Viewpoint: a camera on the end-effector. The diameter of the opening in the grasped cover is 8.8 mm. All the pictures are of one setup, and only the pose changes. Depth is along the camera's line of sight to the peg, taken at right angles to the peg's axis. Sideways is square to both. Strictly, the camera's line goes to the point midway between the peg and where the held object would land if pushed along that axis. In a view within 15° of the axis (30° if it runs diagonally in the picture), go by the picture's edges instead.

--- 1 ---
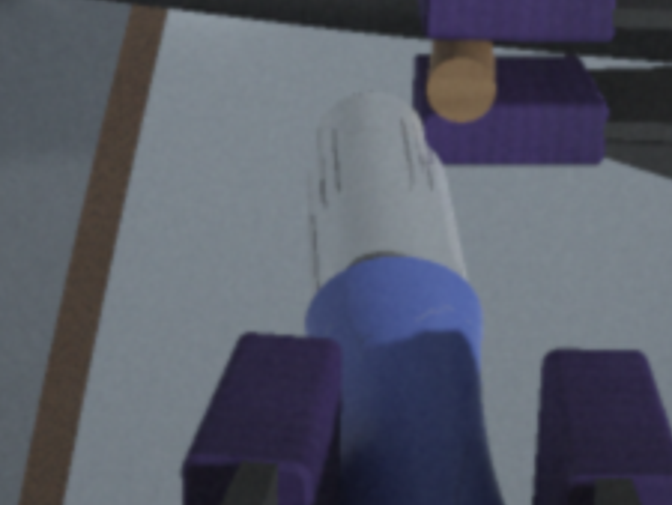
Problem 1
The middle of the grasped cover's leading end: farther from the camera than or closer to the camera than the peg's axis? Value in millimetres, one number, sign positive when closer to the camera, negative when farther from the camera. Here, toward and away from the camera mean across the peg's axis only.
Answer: -5.6
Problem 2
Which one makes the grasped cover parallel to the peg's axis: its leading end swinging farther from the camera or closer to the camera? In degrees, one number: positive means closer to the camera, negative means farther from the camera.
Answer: -11
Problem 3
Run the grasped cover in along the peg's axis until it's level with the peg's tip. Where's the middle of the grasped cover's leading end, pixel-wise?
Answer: (372, 123)

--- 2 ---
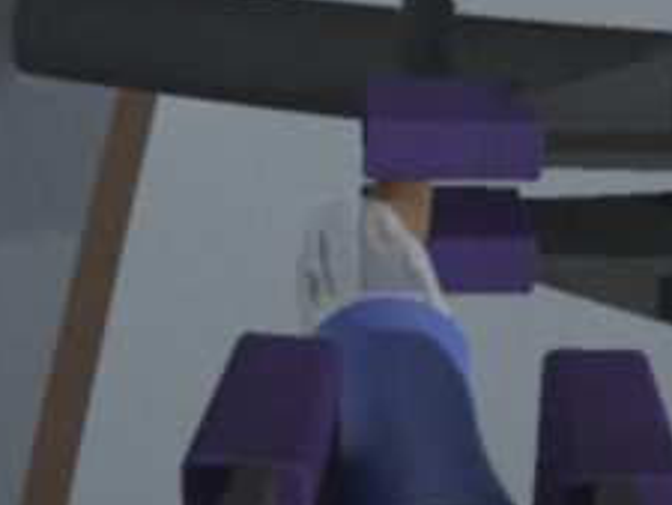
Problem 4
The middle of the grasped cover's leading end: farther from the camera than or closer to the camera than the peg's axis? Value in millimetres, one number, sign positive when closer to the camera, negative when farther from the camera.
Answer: 1.2
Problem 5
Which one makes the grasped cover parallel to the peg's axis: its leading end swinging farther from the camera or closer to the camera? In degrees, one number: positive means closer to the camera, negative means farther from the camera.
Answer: 2
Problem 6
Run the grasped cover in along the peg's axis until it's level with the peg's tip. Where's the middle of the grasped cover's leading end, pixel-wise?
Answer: (360, 213)

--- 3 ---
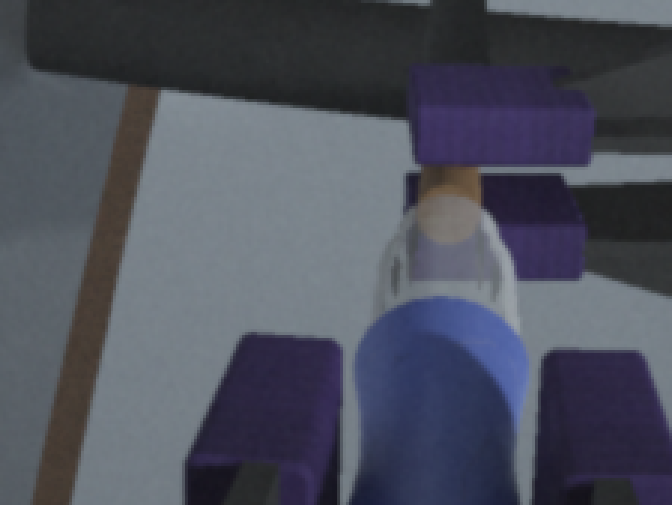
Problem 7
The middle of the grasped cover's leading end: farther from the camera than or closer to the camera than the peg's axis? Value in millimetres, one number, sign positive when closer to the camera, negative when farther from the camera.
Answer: 0.0
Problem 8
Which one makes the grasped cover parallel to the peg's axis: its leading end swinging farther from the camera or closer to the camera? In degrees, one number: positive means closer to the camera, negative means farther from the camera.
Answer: 0
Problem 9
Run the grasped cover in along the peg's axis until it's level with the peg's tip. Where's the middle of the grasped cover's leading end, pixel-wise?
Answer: (448, 214)

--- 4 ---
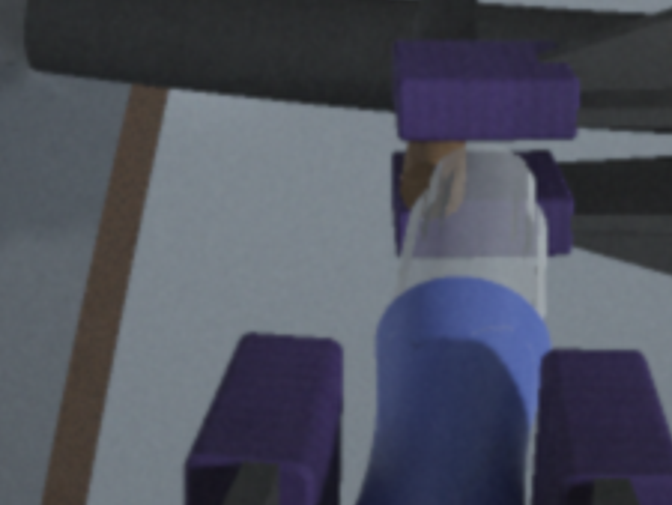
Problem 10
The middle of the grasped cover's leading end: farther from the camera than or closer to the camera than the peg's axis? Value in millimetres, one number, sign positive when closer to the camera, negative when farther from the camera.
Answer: 3.6
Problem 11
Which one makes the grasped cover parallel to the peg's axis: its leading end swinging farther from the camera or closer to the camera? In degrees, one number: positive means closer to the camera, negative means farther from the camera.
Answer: -8
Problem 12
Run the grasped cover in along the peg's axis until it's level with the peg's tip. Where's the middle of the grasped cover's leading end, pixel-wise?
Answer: (482, 165)

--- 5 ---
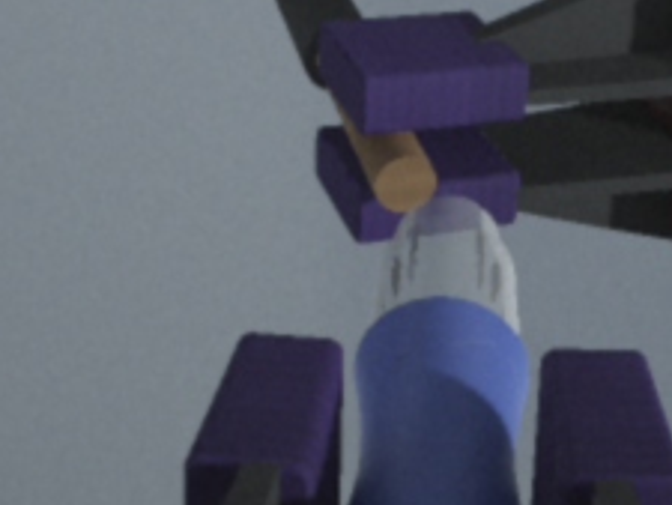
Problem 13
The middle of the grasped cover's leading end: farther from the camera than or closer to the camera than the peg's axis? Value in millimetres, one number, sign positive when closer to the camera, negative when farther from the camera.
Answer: -1.9
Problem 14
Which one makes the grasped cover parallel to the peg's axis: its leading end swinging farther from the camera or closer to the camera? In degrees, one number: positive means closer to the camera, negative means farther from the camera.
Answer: 15
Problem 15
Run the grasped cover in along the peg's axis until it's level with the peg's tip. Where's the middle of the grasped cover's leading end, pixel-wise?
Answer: (420, 191)

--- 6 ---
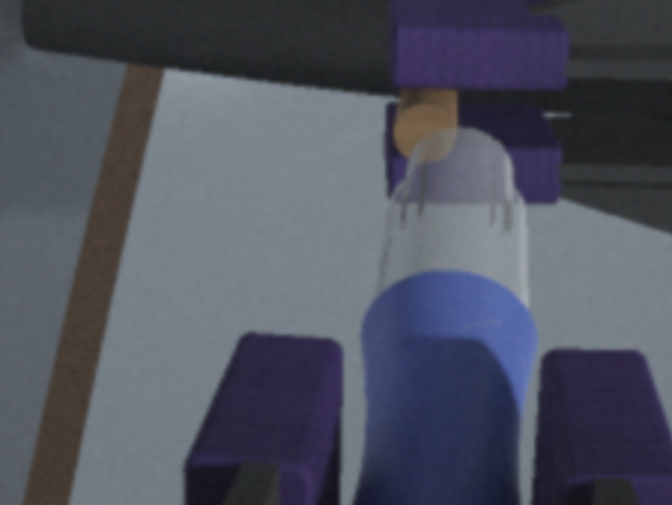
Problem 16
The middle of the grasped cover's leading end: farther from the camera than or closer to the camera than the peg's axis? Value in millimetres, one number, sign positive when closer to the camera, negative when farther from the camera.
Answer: 0.5
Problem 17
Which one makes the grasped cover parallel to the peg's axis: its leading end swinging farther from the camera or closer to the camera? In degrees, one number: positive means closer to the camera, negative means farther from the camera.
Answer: -10
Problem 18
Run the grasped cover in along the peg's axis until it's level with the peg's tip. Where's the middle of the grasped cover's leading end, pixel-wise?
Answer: (460, 132)
